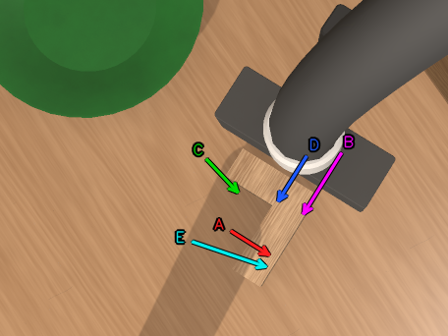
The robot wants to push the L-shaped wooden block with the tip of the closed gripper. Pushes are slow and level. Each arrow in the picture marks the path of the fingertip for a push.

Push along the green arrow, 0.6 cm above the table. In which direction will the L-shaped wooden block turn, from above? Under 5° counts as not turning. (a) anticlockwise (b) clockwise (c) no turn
c
